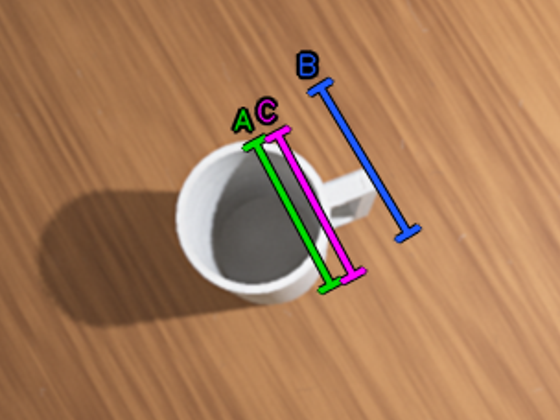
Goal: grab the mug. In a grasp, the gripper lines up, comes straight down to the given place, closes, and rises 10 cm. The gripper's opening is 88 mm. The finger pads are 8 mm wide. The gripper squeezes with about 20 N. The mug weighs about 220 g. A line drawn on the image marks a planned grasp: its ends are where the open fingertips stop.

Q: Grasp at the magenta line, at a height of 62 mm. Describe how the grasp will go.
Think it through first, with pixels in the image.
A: Open fingertips: (277, 134) and (353, 275)
Way in: clear.
The fingers overlap it by 37 mm from their tips.
Width at the pads: 39 mm
Once gripped, the pads press on it head-on.
Weight: about 220 g
Center of mass: (274, 233), 27 mm horizontally from the middle of where it's gripped
The pads can hold that.
Answer: It's held firmly, and lifts cleanly.
